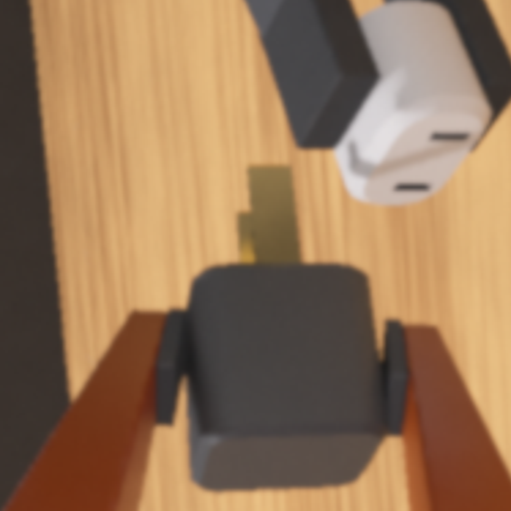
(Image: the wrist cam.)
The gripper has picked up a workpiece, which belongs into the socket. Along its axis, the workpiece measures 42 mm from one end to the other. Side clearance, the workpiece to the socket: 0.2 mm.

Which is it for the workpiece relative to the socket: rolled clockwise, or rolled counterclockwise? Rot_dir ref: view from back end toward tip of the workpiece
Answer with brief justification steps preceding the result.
Across its tip, its midline runs from (241, 189) to (284, 190)
Matched to the socket, that would run from (242, 186) to (282, 192)
So it's rolled about 13° counterclockwise
So: counterclockwise
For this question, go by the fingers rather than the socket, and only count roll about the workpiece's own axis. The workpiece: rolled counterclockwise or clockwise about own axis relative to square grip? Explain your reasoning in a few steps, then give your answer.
Across its tip, its midline runs from (241, 189) to (284, 190)
Square in the fingers, that would run from (241, 191) to (284, 188)
So it's rolled about 7° clockwise
So: clockwise
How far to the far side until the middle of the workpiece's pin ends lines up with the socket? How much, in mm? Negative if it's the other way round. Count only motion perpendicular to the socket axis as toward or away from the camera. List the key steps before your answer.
Tip at (262, 189), socket at (430, 162)
Gap along the axis ≈ 1.0 mm
Pushed straight in, it lands at (261, 184)
Its miss has a component of 36.9 px to the near side
Scale that way ≈ 3.57 px/mm
Offset = 36.9 / 3.57 = 10.3 mm
So: +10.3
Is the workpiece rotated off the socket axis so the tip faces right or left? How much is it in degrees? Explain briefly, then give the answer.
Tip at (262, 189)
30 mm back along its center line: (280, 379)
If it were straight, that would be at (319, 369)
The difference has a component of 40.3 px left
At about 7.39 px/mm, that's 40.3 / 7.39 = 5.5 mm
Its back end leans asin(5.5 / 30) = 11° that way, so its tip points right
So: 11° right
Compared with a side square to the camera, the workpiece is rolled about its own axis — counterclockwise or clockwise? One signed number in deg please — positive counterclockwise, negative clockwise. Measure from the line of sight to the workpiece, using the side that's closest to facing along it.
-11
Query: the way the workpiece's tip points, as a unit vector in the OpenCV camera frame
[-0.11, -0.89, 0.44]
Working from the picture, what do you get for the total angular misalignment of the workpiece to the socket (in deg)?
10
